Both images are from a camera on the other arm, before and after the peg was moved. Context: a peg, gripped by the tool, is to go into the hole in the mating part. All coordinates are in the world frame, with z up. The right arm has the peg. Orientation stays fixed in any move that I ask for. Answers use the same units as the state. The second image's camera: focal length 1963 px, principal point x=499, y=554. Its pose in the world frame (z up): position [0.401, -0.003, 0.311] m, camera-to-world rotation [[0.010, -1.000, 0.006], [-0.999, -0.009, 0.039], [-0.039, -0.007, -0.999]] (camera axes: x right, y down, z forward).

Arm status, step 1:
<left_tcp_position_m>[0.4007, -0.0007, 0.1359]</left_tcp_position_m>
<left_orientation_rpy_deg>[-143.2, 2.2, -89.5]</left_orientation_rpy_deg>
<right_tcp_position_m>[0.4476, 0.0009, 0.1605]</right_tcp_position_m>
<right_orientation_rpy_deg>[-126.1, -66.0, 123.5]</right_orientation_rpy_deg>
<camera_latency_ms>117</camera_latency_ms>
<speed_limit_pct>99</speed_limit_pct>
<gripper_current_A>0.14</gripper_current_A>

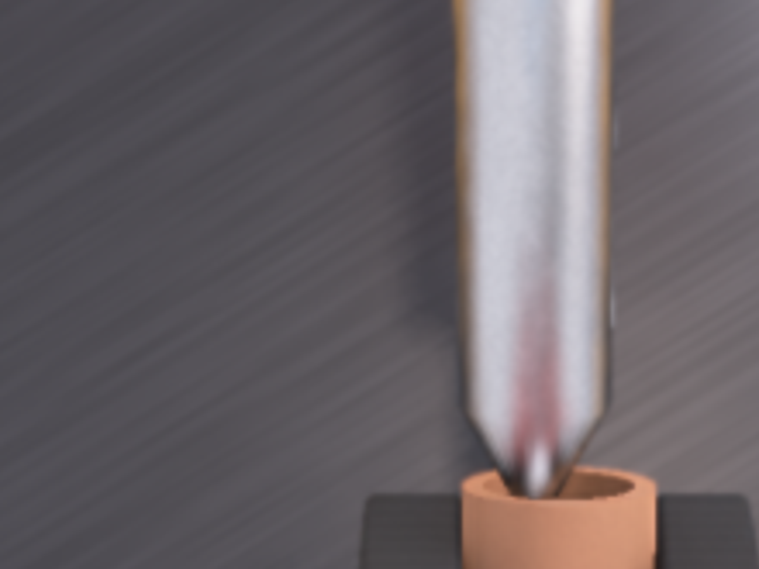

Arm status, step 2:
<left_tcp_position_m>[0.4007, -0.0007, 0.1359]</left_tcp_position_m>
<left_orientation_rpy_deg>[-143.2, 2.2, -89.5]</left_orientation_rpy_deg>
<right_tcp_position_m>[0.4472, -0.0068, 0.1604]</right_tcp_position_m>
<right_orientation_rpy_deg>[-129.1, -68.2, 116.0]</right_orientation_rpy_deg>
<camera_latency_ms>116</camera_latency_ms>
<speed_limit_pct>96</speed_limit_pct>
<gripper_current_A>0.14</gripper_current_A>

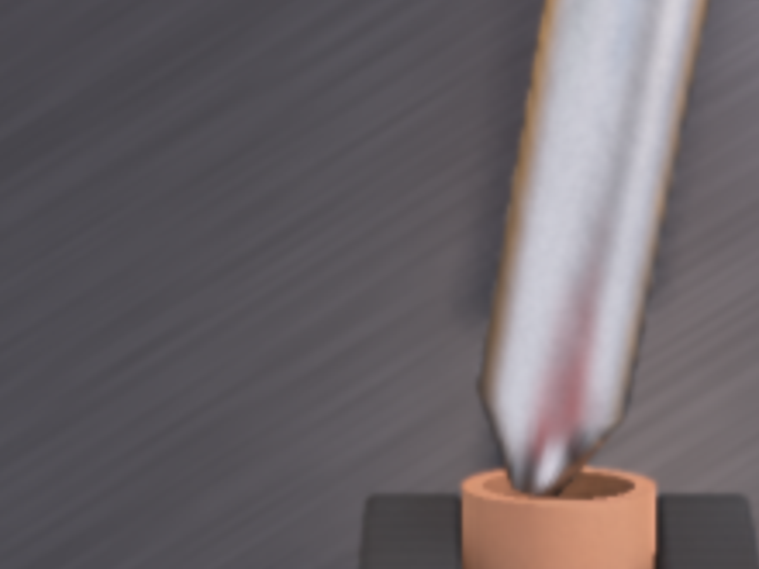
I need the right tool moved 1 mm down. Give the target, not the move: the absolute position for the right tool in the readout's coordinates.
[0.4472, -0.0068, 0.1594]
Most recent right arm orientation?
[-129.1, -68.2, 116.0]
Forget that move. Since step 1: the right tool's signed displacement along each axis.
[-0.0004, -0.0077, -0.0001]
